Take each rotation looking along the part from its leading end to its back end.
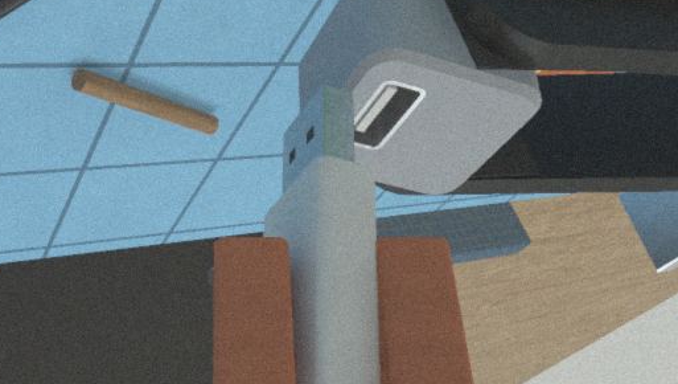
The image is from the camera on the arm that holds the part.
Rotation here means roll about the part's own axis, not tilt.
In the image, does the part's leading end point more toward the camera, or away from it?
away

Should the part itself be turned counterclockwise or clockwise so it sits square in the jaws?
clockwise

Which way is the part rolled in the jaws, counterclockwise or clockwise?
counterclockwise
